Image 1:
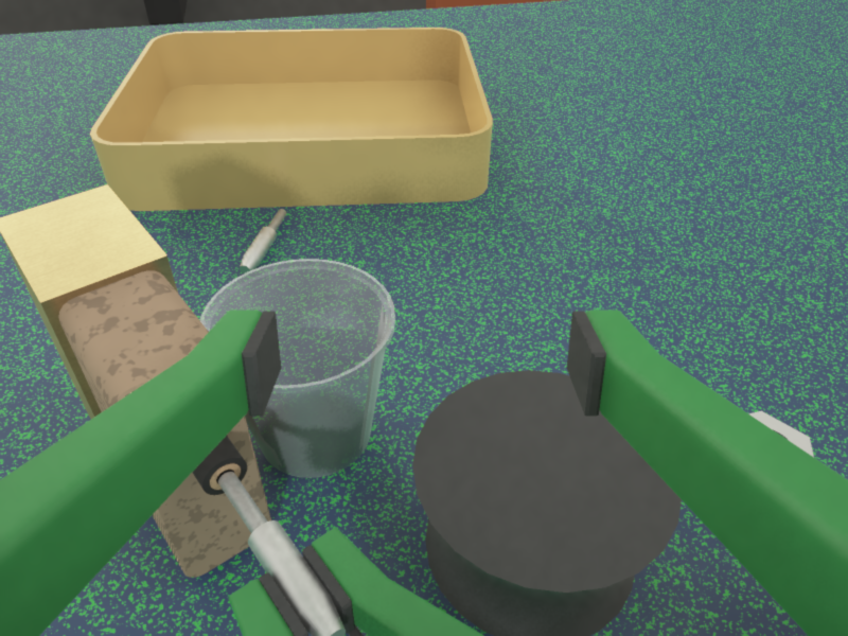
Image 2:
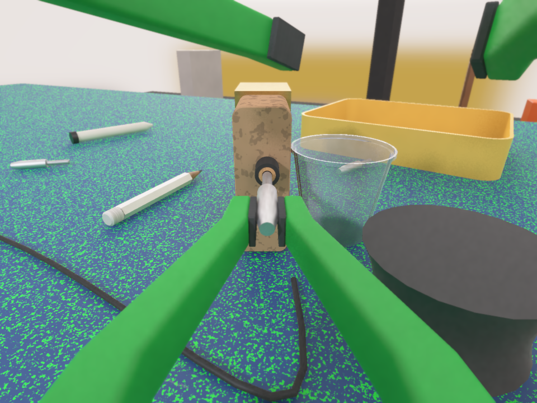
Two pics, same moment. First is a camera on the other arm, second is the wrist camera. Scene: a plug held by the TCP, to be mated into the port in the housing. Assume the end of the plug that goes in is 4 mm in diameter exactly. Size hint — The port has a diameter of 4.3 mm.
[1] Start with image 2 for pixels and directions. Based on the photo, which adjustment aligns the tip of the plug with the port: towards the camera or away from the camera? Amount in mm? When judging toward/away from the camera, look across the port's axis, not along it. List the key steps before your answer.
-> Image 2: tip at [267, 175], port at [267, 175]
Image 1: tip at [225, 477], port at [225, 476]
Let g be the gap along the axis, d the offset away from image 2's camera, and s the offset to the right in image 2
s ≈ 0.0 mm
In image 2 it looks 0.0 mm out along the axis: 0.36 g + 0.93 d = 0.0
In image 1 it looks 0.1 mm out along the axis: 0.8 g + 0.6 d + 0.1 s = 0.1
Solving: g = 0.2 mm, d = -0.1 mm
Answer: 0.1 mm away

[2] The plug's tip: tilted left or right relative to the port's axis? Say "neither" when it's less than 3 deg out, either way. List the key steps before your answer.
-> Tip at [267, 175]
30 mm back along its center line: [267, 206]
If it were straight, that would be at [267, 206]
The difference has a component of 0.0 px left
At about 2.91 px/mm, that's 0.0 / 2.91 = 0.0 mm
Its tail end leans asin(0.0 / 30) = 0° that way
Answer: neither
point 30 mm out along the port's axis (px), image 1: [293, 576]
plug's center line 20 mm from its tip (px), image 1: [268, 541]
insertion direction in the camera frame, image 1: [-0.62, -0.52, 0.59]
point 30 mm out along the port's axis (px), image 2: [267, 206]
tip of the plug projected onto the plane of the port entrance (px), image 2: [267, 175]
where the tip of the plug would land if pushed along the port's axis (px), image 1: [225, 476]
